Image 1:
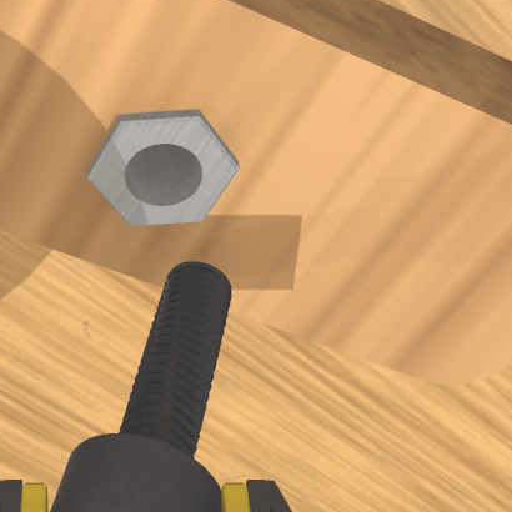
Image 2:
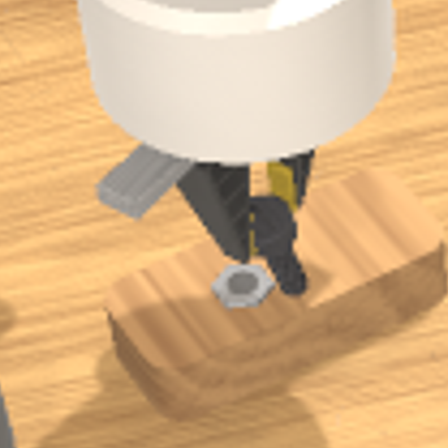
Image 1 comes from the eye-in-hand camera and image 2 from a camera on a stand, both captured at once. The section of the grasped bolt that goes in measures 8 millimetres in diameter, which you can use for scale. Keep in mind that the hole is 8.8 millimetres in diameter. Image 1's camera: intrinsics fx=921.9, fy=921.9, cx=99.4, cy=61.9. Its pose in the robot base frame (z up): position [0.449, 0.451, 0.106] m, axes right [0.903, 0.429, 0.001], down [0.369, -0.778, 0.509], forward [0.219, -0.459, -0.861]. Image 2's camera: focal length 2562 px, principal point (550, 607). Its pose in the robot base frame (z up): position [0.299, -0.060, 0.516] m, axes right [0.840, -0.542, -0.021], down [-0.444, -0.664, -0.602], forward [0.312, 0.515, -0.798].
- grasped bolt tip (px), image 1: (199, 284)
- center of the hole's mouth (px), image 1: (163, 175)
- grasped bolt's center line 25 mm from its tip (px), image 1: (150, 468)
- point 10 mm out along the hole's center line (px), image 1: (169, 234)
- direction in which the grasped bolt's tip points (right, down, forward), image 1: [0.28, -0.51, 0.82]
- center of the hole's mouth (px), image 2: (242, 283)
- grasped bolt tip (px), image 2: (294, 285)
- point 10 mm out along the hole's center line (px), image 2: (237, 256)
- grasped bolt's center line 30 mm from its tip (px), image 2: (266, 227)
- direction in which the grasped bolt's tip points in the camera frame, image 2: [0.15, 0.38, 0.91]
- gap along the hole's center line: 2.6 mm
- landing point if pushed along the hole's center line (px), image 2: (295, 291)
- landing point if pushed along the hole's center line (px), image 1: (197, 269)
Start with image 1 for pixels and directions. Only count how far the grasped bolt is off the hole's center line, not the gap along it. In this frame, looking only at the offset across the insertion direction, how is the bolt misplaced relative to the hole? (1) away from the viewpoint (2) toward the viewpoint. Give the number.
1
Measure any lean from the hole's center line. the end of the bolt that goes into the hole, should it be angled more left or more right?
left
